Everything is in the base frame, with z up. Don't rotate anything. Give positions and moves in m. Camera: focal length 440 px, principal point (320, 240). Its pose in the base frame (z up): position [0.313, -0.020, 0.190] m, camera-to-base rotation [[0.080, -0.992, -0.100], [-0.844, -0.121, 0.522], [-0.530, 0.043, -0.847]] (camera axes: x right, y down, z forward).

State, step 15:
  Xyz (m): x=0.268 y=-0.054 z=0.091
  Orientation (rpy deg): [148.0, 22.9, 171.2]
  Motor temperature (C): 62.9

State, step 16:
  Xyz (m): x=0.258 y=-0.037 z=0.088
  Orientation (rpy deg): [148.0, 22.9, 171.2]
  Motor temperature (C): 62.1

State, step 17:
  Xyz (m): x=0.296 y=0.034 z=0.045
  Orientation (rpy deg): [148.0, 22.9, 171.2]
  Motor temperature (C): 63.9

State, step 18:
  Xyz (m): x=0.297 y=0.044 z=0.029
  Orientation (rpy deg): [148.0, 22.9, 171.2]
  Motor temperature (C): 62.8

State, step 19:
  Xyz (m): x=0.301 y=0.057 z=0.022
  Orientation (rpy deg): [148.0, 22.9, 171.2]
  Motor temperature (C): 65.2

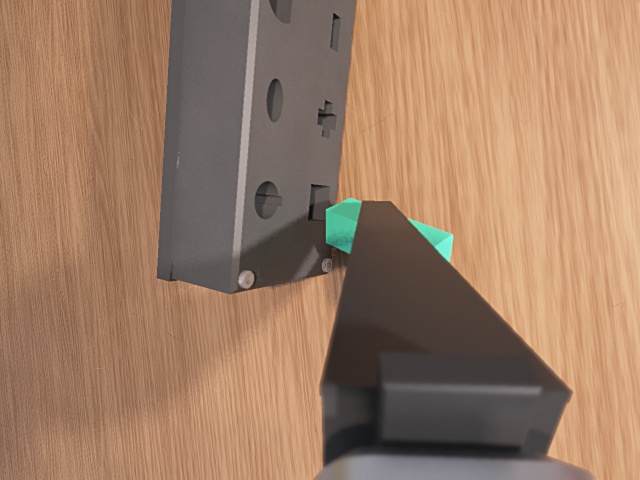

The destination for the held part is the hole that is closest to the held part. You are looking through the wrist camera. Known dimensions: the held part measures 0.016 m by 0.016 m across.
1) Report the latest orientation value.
[148.0, 22.9, 171.2]

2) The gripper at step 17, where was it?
x=0.296 y=0.034 z=0.045

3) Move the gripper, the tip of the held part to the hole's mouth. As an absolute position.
x=0.307 y=0.068 z=0.019
